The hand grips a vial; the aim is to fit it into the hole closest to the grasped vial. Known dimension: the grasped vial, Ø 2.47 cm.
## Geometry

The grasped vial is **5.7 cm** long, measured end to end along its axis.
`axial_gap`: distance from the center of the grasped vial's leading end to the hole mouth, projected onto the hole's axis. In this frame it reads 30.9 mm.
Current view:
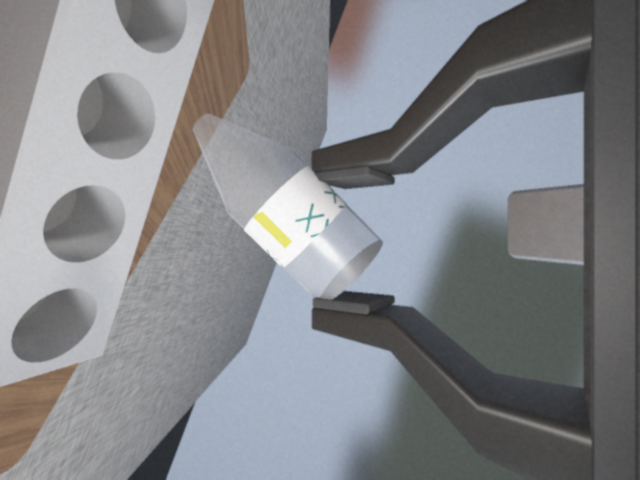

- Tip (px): (201, 122)
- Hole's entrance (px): (120, 118)
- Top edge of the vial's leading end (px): (209, 114)
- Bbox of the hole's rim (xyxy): [77, 72, 155, 159]
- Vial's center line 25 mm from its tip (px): (269, 189)
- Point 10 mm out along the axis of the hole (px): (144, 126)
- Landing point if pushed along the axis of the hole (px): (121, 96)
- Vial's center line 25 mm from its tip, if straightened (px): (280, 148)
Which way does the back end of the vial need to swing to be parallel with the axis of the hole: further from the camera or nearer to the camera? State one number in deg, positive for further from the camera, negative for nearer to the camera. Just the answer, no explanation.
-18
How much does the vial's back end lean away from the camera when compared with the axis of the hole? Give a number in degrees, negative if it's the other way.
18
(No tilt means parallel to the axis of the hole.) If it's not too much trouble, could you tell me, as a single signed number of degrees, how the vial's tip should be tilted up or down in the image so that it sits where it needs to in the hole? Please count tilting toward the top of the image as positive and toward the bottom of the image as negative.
-27°
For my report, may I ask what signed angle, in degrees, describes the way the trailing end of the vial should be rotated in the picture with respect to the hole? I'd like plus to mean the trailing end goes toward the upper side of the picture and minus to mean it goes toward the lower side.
+27°
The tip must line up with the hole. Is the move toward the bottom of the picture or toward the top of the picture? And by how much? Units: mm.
Down, 6.0 mm
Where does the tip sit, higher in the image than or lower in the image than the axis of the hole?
Higher
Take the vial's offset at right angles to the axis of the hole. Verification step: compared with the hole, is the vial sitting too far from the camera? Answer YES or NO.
NO
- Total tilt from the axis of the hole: 32 deg
